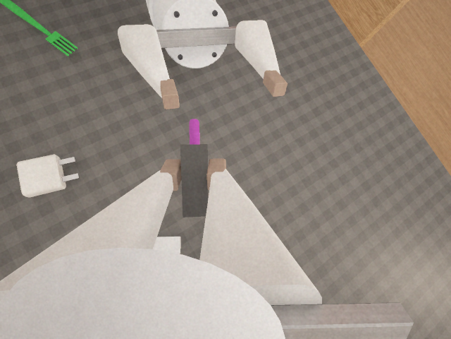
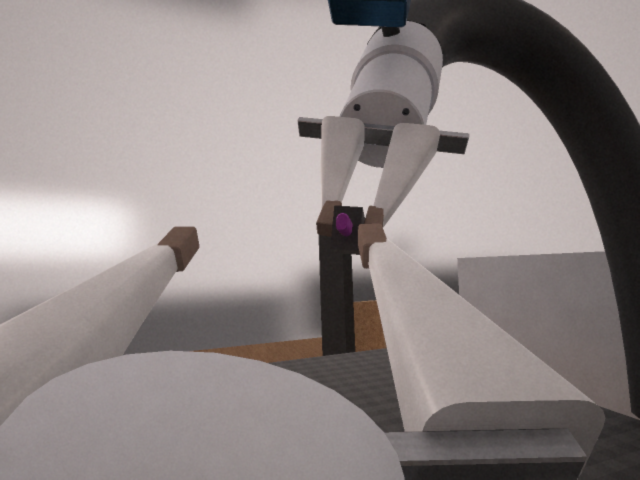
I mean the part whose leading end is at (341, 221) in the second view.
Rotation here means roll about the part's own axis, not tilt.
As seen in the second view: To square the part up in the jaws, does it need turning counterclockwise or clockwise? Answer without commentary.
clockwise
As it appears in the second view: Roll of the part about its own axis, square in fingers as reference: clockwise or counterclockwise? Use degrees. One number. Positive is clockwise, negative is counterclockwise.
-5.2
